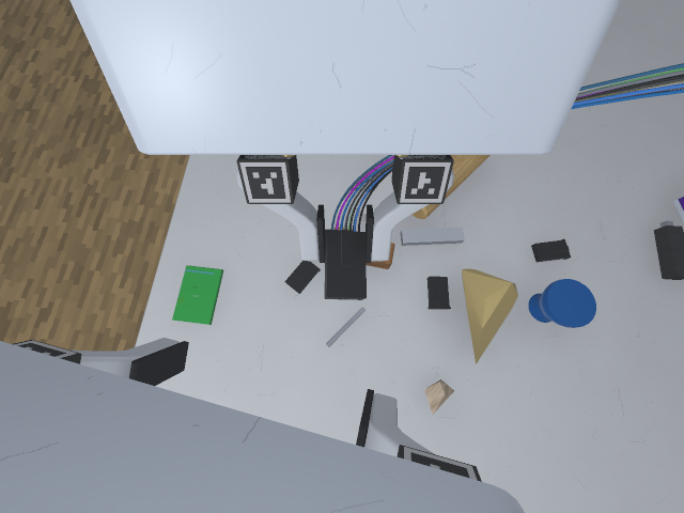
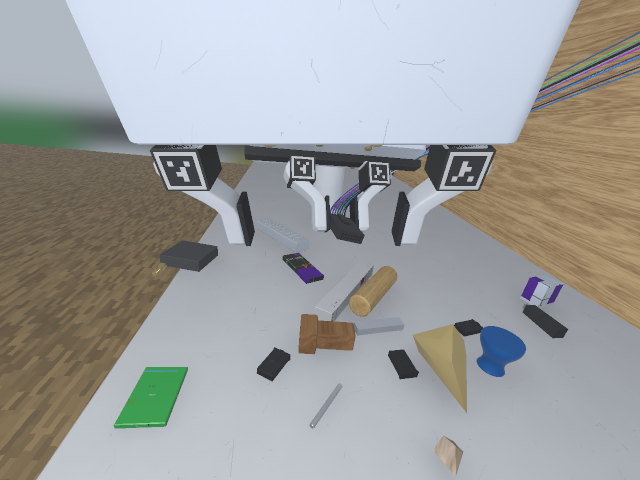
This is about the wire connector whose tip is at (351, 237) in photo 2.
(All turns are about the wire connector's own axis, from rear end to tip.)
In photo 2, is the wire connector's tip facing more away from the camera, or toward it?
toward

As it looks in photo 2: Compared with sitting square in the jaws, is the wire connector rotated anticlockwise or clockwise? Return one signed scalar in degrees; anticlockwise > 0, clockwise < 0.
-12

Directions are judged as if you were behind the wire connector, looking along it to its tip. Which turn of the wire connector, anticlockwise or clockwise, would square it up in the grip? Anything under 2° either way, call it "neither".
clockwise
